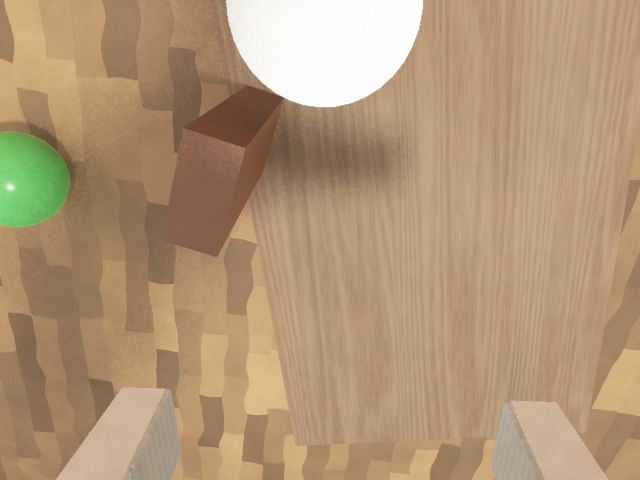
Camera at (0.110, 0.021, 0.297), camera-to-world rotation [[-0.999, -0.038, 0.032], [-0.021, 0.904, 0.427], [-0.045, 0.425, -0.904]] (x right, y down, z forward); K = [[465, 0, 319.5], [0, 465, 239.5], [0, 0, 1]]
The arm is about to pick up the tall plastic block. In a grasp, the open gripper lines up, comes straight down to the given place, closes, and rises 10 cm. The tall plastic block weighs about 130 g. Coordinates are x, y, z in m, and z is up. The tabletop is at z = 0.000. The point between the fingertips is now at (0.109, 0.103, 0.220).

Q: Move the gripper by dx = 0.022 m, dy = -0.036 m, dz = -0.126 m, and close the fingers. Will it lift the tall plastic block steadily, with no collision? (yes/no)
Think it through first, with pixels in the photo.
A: Open fingertips: (211, 137) and (374, 139)
Their height above the table: 0.094 m
Way in: a finger hits the tall plastic block at (189, 180).
Answer: no

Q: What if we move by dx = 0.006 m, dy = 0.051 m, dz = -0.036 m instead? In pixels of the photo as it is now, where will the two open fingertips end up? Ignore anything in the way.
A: (210, 447) and (420, 456)

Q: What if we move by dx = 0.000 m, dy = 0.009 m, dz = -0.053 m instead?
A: (230, 319) and (444, 325)

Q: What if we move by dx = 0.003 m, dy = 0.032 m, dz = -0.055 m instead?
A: (226, 367) and (425, 373)

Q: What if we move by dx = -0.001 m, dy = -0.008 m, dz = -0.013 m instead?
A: (193, 356) and (491, 365)

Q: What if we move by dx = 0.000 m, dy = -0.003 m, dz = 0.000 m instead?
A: (175, 412) and (499, 424)

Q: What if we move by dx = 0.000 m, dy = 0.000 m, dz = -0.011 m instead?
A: (191, 386) and (483, 396)
